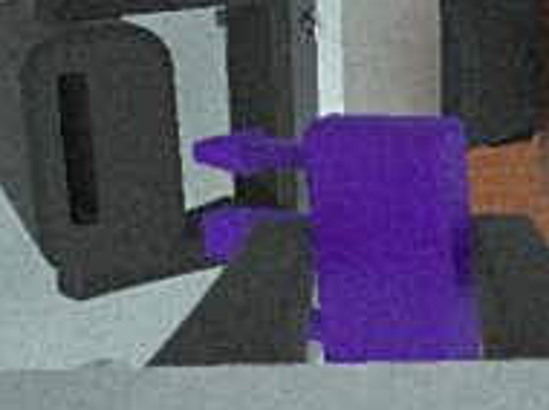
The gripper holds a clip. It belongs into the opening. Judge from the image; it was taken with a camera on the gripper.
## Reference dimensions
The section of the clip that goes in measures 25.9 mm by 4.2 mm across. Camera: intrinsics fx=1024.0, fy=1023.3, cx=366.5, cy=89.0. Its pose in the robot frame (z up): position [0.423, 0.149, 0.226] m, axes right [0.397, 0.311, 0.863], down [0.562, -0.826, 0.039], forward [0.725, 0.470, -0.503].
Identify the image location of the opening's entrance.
(78, 150)

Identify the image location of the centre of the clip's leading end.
(212, 230)

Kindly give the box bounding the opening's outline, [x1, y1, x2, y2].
[55, 71, 101, 228]

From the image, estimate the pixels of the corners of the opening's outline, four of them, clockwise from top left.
(55, 74), (86, 71), (101, 222), (71, 228)

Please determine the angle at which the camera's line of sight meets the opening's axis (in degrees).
17°

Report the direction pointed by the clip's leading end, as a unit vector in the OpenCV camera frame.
[-0.87, -0.01, 0.49]

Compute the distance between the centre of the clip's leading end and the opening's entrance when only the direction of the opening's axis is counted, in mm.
56 mm

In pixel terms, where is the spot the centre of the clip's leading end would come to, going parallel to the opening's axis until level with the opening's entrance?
(105, 139)

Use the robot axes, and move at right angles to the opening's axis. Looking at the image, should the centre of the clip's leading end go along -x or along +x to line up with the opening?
-x

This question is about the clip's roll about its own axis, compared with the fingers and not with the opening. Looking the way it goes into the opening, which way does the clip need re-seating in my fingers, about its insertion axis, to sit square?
Clockwise

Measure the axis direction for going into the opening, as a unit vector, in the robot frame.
[0.36, 0.40, -0.84]

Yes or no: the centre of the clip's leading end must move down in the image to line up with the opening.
yes

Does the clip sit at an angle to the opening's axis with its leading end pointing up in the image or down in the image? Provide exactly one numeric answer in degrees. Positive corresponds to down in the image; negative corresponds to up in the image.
4

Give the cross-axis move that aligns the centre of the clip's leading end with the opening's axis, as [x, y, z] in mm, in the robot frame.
[-2.0, -3.6, -2.5]

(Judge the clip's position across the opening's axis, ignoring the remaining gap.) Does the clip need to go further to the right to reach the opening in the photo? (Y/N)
N

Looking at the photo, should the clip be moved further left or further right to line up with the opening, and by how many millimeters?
Further left, 5 mm

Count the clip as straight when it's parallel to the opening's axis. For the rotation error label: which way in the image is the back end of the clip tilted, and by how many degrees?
Right, 33°

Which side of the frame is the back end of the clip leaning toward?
Right

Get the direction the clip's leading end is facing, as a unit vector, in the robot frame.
[0.01, -0.03, -1.00]
